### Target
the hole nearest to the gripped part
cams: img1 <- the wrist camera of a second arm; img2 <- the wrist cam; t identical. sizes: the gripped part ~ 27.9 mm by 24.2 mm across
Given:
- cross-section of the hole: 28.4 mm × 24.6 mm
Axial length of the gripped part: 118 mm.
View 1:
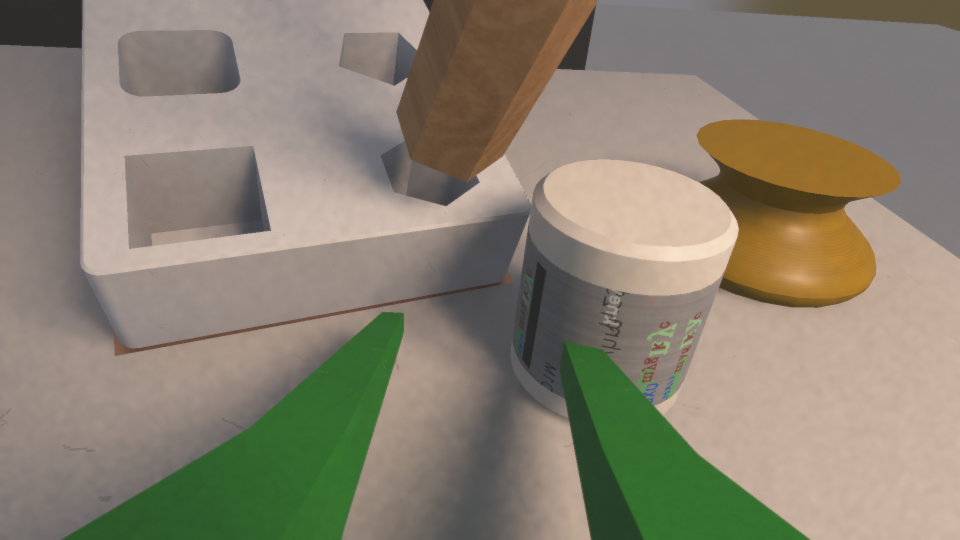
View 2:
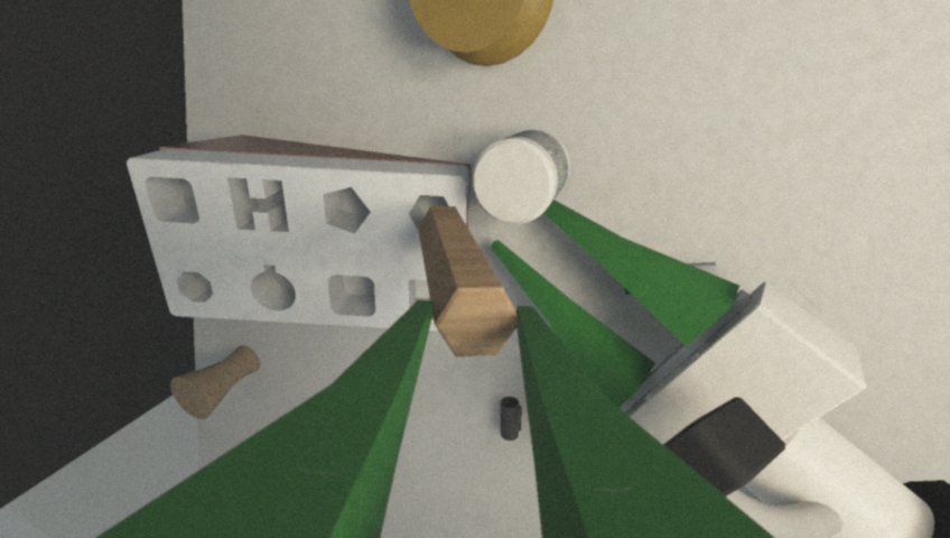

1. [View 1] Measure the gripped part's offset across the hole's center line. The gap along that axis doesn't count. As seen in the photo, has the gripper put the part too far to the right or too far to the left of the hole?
It has put it too far to the right.
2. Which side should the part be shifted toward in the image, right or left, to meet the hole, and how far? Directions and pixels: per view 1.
Left, 3.2 mm
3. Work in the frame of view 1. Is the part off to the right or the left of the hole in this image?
The right
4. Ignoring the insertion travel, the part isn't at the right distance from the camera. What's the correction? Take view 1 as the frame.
Move it farther from the camera.
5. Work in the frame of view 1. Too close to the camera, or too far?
Too close.
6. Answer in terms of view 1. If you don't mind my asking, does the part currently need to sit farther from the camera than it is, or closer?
farther
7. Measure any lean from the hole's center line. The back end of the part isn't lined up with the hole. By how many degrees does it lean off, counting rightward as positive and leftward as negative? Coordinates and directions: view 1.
+9°
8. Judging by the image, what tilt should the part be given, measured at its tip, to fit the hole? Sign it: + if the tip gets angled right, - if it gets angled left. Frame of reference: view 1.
9°
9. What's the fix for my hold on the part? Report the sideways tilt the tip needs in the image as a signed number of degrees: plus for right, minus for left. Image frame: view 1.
9°
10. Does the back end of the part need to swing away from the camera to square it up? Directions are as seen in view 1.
Yes
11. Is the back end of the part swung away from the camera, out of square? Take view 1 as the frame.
No
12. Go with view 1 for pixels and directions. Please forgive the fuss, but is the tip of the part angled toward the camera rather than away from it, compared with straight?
No
